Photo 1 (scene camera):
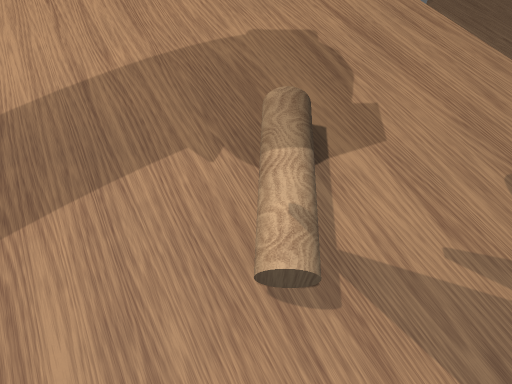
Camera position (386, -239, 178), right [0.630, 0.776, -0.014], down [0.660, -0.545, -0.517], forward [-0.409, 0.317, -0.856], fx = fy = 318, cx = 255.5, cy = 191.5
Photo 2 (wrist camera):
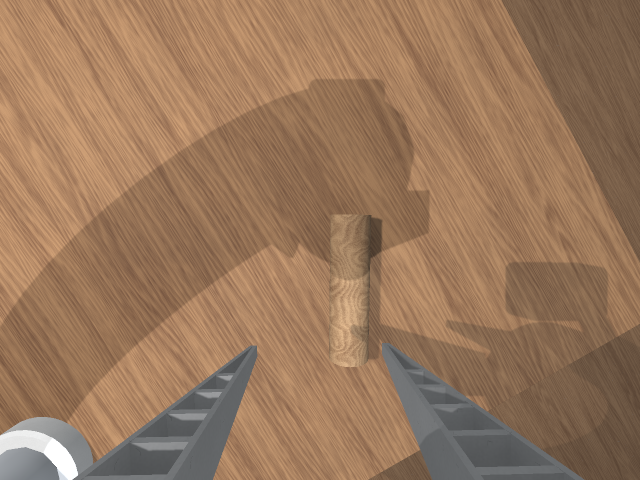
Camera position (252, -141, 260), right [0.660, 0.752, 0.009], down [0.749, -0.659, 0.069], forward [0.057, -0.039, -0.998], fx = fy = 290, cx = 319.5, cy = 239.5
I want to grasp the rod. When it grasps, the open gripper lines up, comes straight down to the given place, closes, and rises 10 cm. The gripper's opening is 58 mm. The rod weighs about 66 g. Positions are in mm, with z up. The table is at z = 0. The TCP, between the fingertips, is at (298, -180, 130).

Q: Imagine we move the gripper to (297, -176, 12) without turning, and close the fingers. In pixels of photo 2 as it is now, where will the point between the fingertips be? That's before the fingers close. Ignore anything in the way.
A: (321, 285)

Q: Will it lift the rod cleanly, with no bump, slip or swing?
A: No

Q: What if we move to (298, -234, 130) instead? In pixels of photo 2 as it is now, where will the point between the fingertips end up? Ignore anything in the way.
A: (233, 423)

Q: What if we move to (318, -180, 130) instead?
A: (348, 379)
